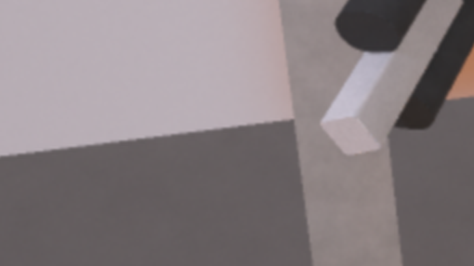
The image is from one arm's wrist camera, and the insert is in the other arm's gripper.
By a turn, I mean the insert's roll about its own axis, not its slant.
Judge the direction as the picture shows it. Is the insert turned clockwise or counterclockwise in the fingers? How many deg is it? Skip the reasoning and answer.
18.1° counterclockwise
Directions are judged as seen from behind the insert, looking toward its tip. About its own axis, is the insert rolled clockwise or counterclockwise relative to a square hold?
clockwise
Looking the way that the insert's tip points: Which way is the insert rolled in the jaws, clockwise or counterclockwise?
clockwise
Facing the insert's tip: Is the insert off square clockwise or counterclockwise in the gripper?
counterclockwise
